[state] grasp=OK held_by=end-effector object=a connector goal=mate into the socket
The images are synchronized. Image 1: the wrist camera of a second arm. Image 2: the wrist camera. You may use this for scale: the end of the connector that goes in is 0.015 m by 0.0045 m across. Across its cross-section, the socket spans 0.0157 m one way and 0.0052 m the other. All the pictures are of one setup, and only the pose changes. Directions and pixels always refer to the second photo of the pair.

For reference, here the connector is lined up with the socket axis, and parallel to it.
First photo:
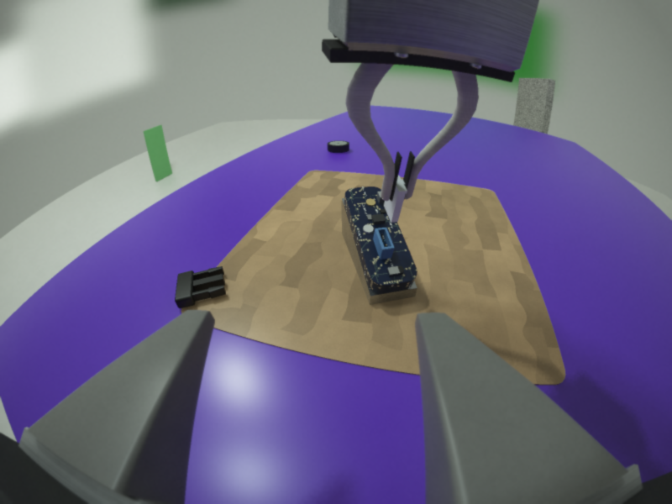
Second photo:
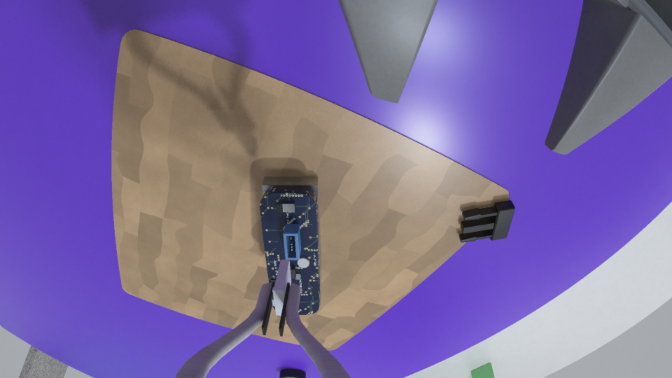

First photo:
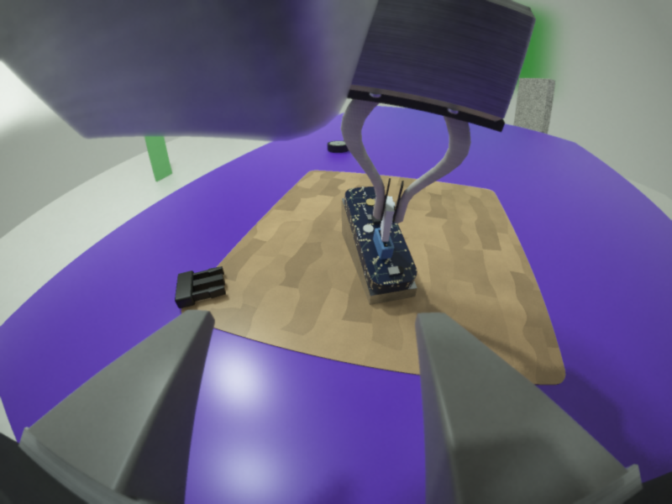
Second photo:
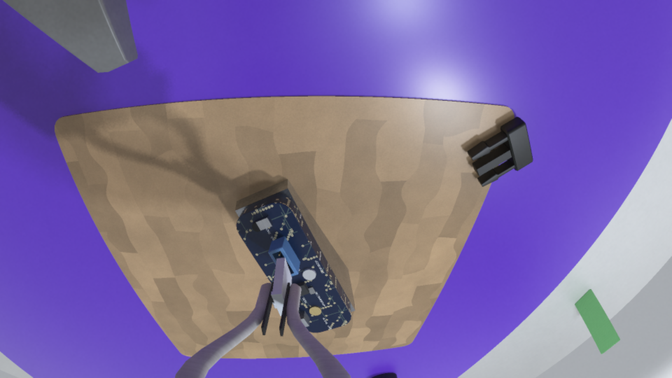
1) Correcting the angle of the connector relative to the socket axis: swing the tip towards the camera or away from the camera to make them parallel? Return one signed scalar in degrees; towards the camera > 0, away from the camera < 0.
-7
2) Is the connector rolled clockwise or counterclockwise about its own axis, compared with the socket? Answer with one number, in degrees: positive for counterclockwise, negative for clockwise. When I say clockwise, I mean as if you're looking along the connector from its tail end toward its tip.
-15
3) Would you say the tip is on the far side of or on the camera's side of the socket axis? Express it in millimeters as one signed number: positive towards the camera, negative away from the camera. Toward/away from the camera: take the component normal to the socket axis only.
-1.3
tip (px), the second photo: [284, 267]
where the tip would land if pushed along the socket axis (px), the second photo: [284, 266]
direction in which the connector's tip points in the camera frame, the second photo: [-0.05, -0.50, 0.86]

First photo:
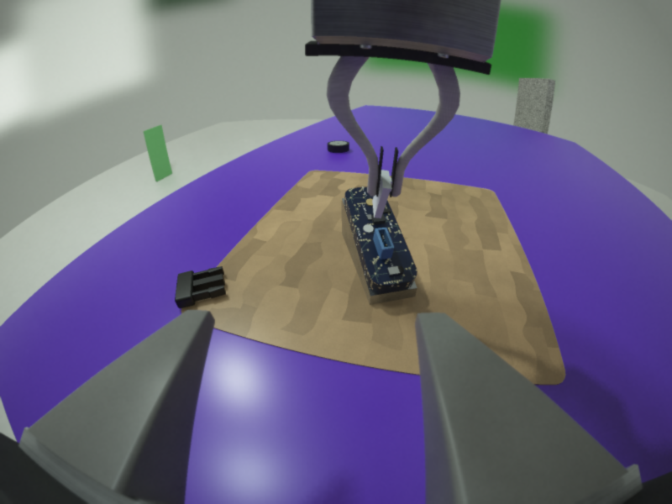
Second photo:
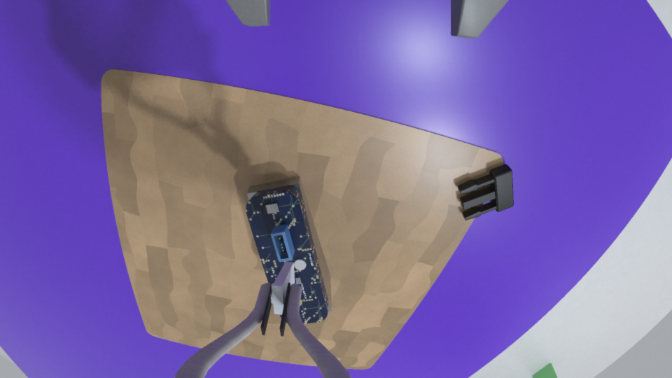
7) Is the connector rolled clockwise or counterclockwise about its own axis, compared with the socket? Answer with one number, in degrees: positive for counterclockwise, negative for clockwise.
-12
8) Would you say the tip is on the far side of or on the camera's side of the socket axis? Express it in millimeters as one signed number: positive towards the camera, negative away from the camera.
-2.4
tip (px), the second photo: [290, 274]
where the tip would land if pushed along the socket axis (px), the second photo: [295, 255]
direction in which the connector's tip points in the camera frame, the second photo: [0.10, -0.25, 0.96]

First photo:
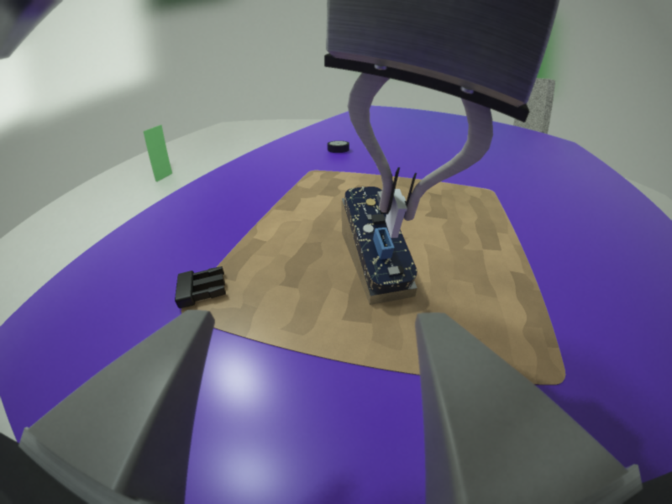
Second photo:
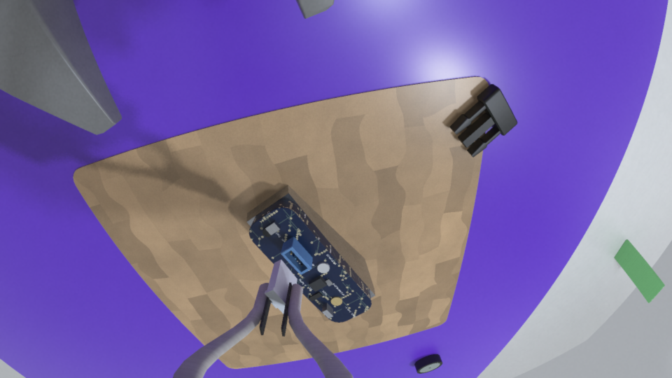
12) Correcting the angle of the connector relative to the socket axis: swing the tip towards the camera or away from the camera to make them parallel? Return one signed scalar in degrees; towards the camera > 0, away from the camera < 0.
0
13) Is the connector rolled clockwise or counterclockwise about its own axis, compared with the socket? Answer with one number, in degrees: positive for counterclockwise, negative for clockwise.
-5
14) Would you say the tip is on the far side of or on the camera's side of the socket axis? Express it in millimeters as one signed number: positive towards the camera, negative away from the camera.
4.5
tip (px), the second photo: [286, 270]
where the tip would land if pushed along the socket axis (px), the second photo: [289, 253]
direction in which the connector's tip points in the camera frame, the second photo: [0.00, -0.38, 0.92]

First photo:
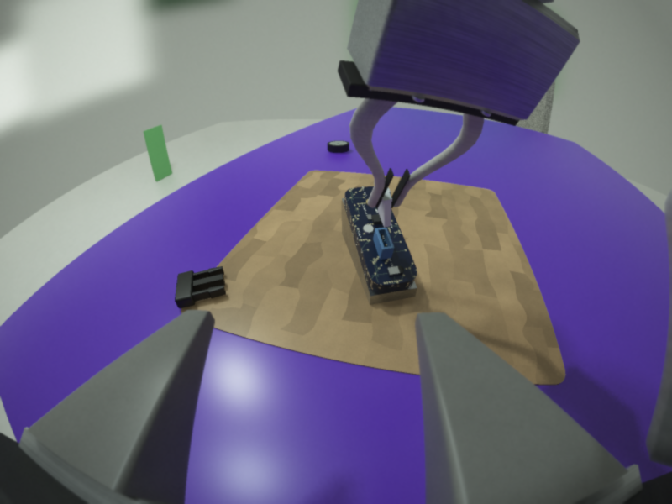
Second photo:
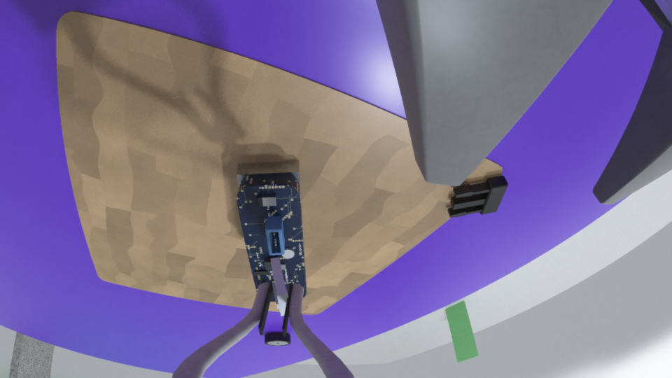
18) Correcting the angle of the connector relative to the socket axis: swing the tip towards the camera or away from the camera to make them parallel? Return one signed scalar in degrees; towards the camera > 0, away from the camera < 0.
2
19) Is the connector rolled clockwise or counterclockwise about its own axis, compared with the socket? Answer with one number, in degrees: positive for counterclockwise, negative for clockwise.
0
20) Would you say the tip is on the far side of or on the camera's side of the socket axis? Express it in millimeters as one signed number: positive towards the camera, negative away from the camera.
-6.8
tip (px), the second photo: [276, 267]
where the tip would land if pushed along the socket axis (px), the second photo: [276, 251]
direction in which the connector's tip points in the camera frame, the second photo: [-0.28, -0.52, 0.81]

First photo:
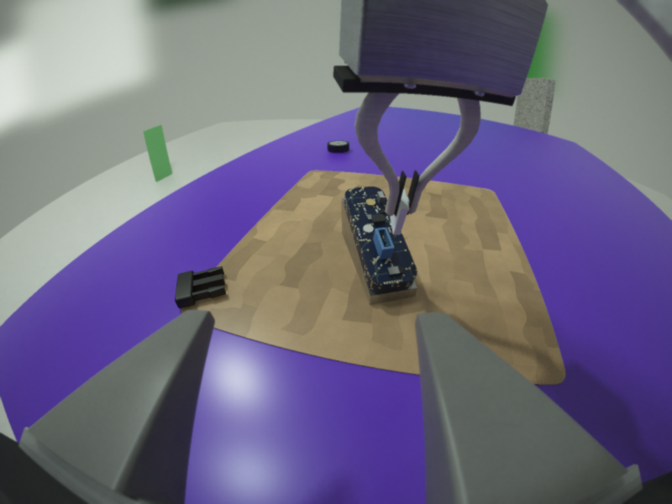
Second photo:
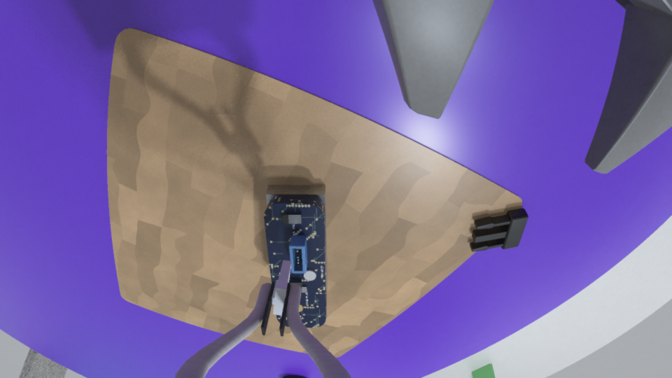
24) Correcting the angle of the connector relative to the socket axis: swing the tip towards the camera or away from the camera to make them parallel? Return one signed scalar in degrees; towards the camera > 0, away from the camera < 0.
3
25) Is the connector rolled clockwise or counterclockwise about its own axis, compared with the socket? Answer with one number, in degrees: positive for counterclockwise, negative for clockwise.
-10
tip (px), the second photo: [286, 271]
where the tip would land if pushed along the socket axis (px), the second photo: [288, 259]
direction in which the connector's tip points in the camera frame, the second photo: [-0.01, -0.33, 0.94]
